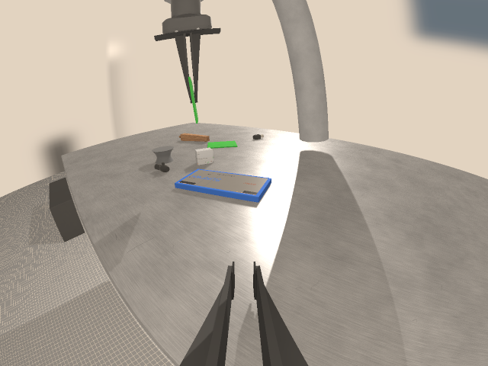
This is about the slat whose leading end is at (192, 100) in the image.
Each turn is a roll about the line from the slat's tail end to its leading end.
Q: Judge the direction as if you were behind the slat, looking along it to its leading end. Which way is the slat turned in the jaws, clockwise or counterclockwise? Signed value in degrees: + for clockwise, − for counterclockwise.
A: +3
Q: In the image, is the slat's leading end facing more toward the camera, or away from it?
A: Toward
